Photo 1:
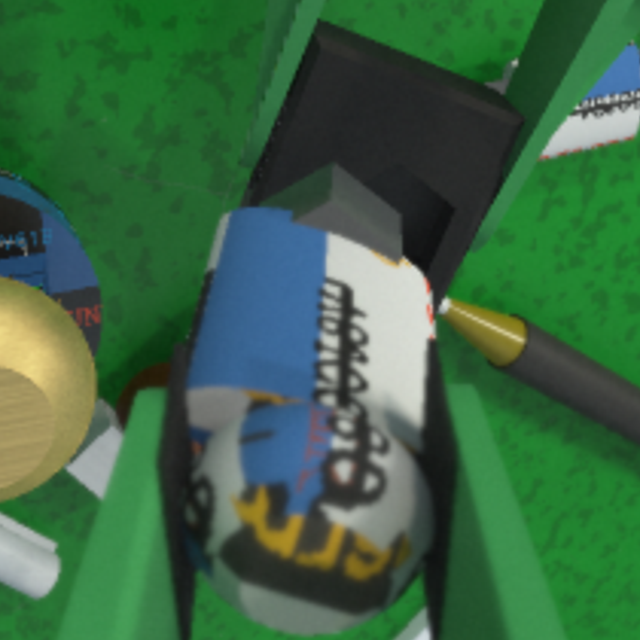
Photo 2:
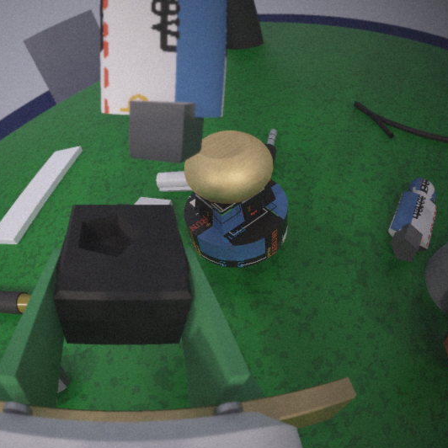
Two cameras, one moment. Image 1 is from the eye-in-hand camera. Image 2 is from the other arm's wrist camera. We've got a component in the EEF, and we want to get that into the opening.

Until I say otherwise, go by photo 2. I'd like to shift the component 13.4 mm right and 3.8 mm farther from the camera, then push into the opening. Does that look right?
Not yet. That move goes the wrong way. Tilt the component's rear end 9° closer to the camera, pivoting on its tip. Move the component 13.4 mm left and 3.8 mm farther from the camera. Then slide it straight in.
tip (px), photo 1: (328, 225)
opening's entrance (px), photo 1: (393, 224)
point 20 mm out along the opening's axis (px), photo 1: (406, 269)
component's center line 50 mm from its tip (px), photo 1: (309, 487)
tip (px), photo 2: (161, 151)
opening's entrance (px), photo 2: (107, 234)
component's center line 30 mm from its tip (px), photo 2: (165, 17)
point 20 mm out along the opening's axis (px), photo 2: (104, 174)
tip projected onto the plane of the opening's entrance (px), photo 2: (153, 244)
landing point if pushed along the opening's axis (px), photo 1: (323, 168)
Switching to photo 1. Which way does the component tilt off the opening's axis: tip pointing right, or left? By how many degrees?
right, 5°
